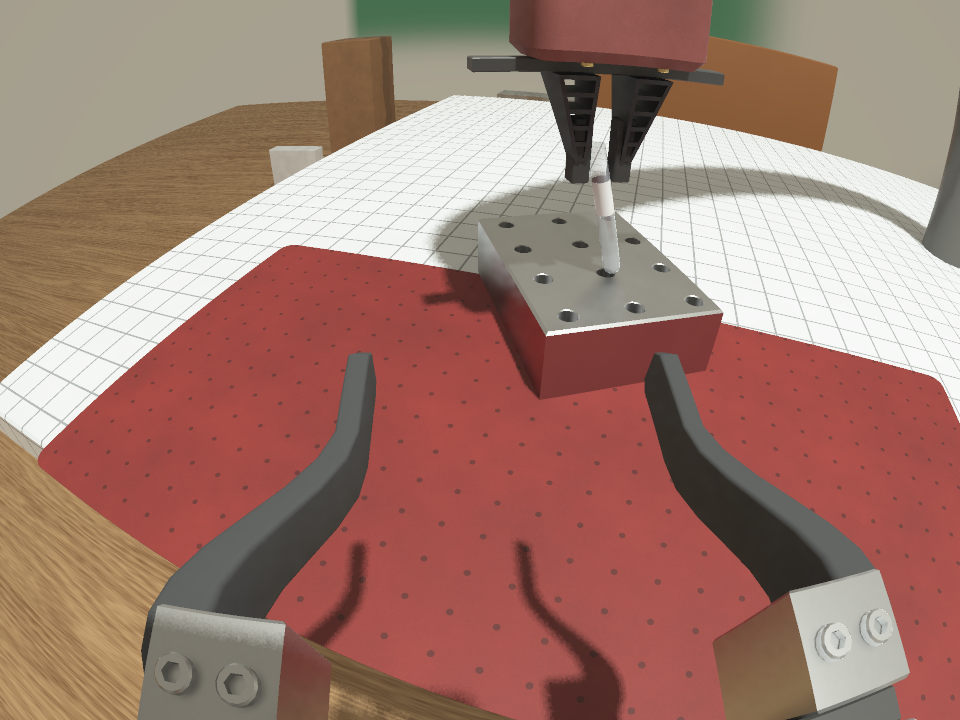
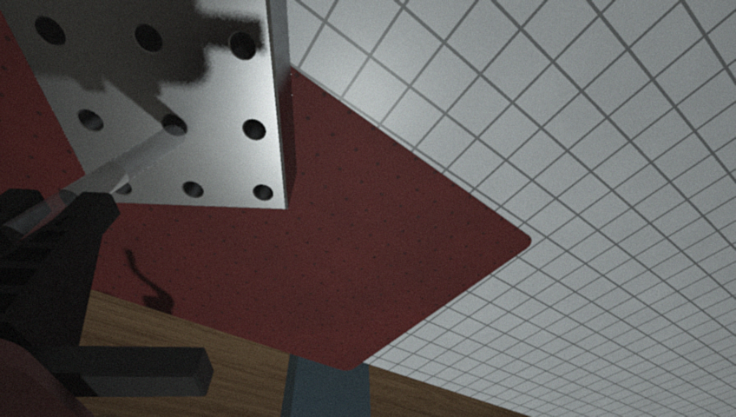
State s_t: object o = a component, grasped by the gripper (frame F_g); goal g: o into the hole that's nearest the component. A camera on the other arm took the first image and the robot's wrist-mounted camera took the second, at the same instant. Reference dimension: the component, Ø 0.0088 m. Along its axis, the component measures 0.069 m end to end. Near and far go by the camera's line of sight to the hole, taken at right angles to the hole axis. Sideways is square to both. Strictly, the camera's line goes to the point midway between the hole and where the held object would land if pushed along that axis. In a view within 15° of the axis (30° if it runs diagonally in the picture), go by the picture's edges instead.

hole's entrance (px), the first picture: (605,272)
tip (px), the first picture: (612,272)
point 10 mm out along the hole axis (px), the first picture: (607,255)
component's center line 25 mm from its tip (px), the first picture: (607,229)
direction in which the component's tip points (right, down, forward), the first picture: [0.24, 0.73, 0.64]
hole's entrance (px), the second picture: (173,125)
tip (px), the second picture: (180,131)
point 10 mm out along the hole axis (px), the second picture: (163,135)
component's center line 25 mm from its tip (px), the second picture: (137,159)
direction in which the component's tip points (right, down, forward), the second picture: [0.21, -0.60, 0.78]
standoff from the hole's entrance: 0.13 cm
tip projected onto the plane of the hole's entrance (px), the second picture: (181,130)
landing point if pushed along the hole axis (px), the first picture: (611,274)
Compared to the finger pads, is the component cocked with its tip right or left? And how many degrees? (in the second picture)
14° right
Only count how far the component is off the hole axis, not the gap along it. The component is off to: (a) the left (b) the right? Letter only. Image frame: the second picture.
b
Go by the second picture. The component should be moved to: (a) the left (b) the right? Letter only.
a
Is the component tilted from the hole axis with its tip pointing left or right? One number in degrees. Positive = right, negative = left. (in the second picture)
10
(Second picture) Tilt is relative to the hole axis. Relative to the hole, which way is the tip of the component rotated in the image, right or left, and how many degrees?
Right, 10 degrees
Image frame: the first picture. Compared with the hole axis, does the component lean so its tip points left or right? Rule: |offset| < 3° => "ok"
right
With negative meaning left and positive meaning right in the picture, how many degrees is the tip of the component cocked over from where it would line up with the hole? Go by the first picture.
12°
